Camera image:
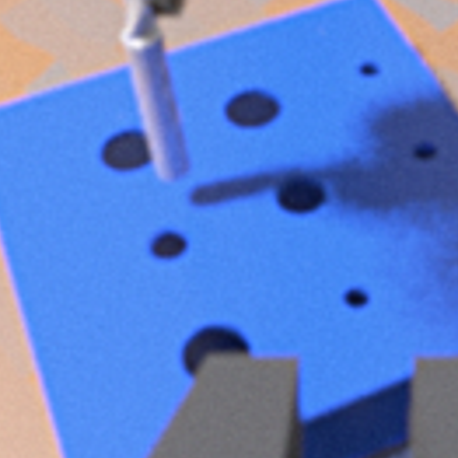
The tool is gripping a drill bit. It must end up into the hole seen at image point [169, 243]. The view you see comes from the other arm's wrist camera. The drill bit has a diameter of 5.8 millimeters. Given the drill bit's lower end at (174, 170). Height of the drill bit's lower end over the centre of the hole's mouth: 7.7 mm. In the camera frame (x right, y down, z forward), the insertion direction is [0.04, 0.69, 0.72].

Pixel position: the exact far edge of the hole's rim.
(166, 228)

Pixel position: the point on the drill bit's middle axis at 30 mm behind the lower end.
(142, 34)

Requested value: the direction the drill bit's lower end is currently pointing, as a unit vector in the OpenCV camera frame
[0.04, 0.69, 0.72]

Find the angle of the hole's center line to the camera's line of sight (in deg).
40°

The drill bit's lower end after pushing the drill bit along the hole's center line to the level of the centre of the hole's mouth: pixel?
(181, 200)

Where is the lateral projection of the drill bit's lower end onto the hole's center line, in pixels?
(161, 213)

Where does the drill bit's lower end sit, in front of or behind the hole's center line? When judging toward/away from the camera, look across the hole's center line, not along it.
behind

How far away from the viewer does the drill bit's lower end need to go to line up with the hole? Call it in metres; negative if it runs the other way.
-0.0085

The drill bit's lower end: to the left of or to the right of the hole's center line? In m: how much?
right, 0.0037 m

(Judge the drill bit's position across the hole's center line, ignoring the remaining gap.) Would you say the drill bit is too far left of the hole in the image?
No
